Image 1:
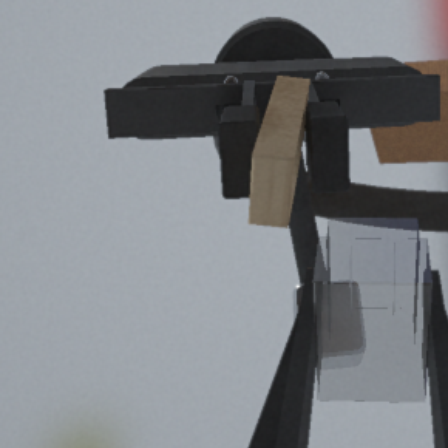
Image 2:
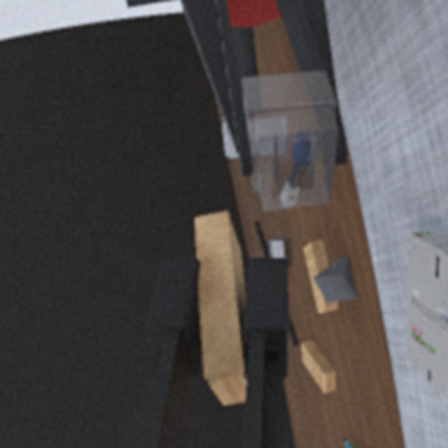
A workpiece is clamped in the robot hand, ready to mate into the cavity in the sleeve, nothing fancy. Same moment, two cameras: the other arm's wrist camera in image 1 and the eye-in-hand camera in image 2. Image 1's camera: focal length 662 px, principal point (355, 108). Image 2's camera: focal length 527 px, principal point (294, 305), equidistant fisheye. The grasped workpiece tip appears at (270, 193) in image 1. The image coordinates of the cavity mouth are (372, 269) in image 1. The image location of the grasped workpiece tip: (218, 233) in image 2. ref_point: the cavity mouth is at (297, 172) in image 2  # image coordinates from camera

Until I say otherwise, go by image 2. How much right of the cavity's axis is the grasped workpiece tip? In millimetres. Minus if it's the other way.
-24.6
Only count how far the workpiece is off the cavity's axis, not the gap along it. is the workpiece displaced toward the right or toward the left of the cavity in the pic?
toward the left
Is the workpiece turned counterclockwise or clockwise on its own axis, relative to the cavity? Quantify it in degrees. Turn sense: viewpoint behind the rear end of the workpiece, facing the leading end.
Counterclockwise, 7.0°
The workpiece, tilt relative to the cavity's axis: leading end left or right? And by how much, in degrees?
Right, 1.2°
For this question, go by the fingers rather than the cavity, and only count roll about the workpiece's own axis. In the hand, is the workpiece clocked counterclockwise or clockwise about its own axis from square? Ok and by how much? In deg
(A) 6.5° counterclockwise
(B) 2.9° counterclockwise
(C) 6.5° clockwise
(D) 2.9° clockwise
A
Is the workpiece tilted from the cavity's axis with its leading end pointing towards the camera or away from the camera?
Away
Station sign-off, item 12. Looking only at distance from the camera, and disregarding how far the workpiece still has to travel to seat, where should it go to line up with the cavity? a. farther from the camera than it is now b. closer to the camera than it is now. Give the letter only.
b
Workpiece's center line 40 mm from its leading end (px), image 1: (288, 119)
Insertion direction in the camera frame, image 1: [-0.03, 0.43, -0.90]
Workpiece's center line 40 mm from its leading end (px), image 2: (229, 355)
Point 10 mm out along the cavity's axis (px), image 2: (304, 200)
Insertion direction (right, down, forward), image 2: [-0.17, -0.86, 0.48]
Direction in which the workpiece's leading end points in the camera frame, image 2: [-0.15, -0.85, 0.51]
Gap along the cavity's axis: 1.6 mm
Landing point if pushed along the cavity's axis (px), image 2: (218, 228)
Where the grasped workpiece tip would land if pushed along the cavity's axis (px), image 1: (269, 197)
